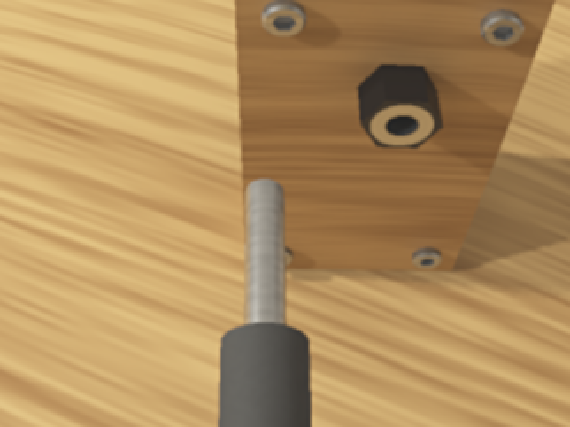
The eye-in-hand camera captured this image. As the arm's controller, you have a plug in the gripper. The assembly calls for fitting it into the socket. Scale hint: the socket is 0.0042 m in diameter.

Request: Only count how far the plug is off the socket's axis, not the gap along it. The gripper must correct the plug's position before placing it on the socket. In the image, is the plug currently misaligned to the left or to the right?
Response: To the left
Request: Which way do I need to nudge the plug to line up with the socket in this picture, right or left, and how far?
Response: Right, 15.7 mm
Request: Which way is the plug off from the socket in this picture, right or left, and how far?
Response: Left, 15.7 mm
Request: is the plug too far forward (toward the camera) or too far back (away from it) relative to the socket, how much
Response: too far forward, 9.2 mm
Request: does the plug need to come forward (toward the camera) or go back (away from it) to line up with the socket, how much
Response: back, 9.2 mm
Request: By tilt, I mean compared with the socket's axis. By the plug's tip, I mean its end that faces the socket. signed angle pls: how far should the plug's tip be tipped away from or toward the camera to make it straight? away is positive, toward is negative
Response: -2°
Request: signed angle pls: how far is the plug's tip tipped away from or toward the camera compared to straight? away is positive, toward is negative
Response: +2°
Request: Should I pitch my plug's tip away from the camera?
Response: No.
